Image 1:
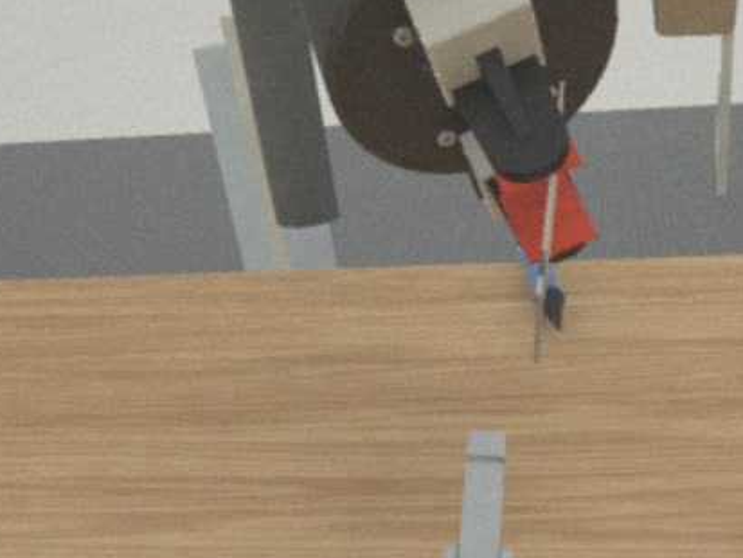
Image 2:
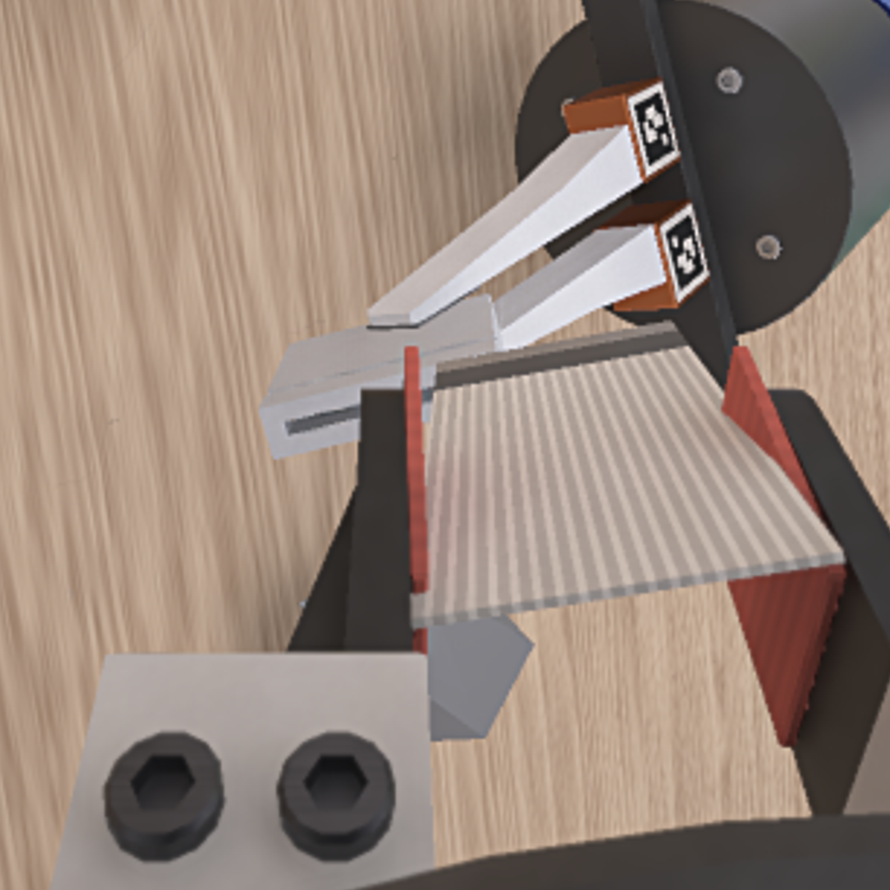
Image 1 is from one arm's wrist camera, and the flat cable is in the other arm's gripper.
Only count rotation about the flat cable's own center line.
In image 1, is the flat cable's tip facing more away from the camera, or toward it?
Toward
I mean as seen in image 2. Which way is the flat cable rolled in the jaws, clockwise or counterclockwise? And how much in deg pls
Counterclockwise, 12 degrees
